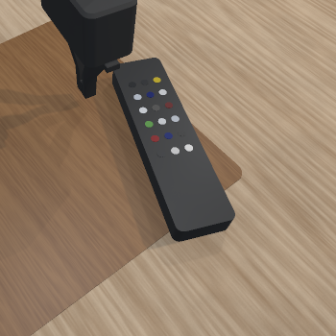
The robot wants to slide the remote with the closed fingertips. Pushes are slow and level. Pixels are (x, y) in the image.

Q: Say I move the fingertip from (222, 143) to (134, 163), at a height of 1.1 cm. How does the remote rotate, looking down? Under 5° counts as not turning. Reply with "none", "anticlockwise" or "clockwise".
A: clockwise
